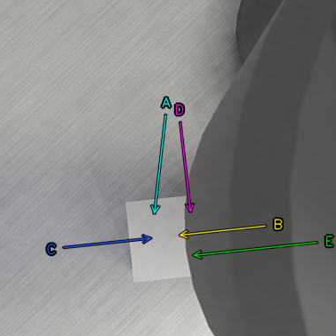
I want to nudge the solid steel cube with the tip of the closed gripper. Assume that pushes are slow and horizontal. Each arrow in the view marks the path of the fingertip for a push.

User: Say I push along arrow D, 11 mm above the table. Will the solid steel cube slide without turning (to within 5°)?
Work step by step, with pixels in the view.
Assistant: The push goes from [180, 122] to [190, 211].
In the view, it goes mostly down.
The center of mass is at [167, 236].
The push's line passes right of the center of mass.
Pushing down, right of the center of mass, turns it clockwise.
Answer: No
